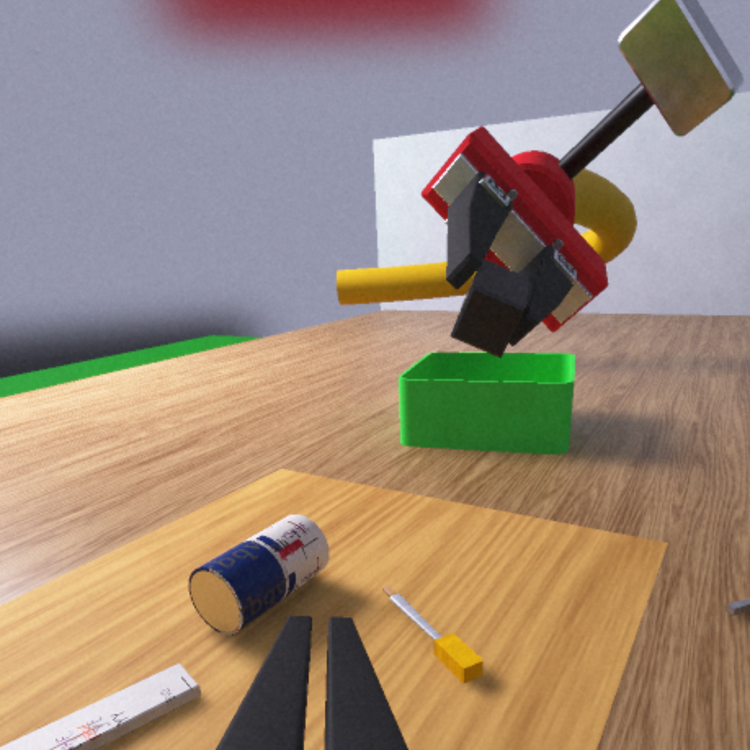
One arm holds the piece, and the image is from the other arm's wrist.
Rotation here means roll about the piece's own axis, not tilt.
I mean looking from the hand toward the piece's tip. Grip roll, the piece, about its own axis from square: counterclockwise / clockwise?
Clockwise
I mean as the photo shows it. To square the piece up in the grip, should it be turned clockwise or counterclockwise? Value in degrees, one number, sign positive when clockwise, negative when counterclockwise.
+21
